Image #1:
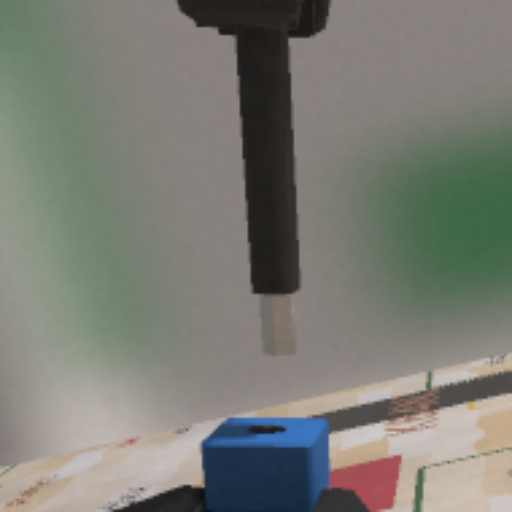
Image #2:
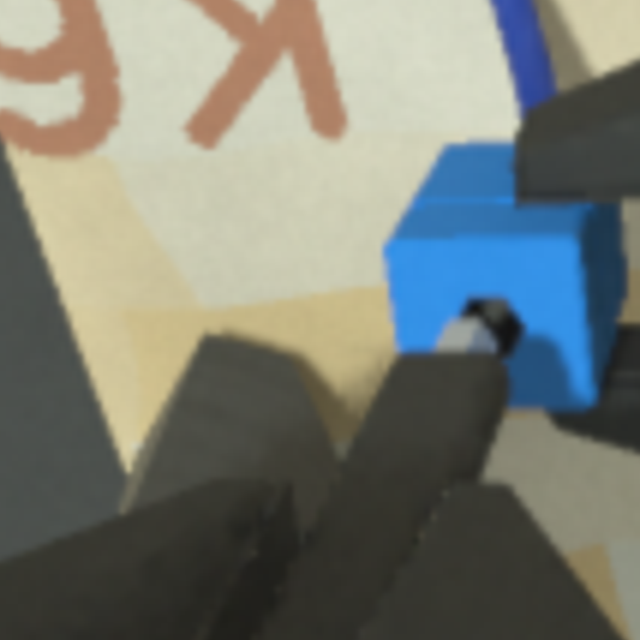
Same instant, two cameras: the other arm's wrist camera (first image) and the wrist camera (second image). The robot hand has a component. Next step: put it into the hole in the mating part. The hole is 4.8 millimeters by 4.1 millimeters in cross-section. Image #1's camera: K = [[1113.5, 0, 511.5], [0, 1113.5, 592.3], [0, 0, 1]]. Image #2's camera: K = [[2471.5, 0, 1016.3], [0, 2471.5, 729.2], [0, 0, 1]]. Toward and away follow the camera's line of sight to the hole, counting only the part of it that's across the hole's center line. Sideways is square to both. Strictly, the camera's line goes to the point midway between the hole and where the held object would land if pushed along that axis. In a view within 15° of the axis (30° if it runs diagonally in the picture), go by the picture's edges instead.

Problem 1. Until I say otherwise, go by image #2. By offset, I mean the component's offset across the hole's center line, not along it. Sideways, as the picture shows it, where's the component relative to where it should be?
Too far left
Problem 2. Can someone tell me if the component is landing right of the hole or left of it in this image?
It's landing left of it.
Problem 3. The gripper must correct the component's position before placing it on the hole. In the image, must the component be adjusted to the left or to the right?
To the right
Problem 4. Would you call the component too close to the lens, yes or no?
Yes
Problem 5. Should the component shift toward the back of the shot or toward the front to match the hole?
Toward the back
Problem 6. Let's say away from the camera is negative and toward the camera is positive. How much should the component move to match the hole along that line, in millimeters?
-2 mm
